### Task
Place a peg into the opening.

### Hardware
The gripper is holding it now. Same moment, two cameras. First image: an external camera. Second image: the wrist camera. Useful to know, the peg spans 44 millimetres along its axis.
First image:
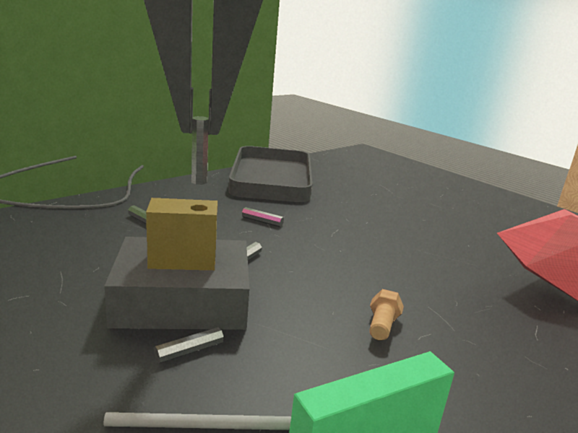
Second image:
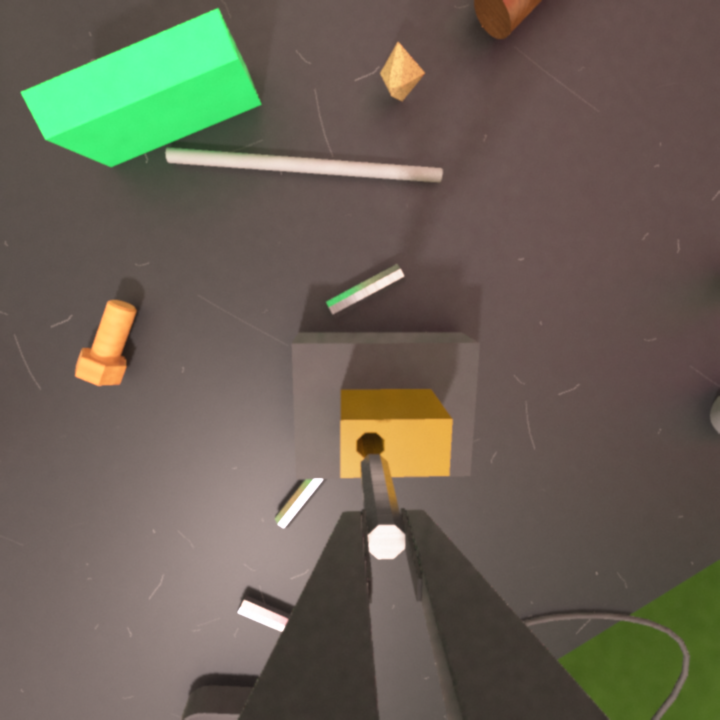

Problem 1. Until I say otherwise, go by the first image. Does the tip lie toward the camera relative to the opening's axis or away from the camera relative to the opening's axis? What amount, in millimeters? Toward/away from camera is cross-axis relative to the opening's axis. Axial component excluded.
0.0 mm

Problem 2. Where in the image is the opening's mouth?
(198, 207)

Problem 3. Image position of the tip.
(199, 181)

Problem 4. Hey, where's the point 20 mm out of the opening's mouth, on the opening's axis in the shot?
(199, 180)

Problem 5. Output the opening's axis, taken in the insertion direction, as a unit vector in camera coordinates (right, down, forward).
[-0.09, 0.91, 0.40]

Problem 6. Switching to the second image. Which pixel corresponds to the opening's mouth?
(370, 445)

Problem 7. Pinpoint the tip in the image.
(374, 467)

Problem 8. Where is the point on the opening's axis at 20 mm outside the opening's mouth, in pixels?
(374, 468)

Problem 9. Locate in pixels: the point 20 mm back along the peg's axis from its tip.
(378, 495)

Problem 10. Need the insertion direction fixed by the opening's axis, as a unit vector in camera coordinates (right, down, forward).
[-0.06, -0.23, 0.97]

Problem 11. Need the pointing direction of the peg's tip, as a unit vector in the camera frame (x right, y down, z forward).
[-0.06, -0.23, 0.97]

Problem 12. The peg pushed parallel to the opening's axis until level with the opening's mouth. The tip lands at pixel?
(370, 445)

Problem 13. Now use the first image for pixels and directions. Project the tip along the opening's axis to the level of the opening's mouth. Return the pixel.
(198, 207)
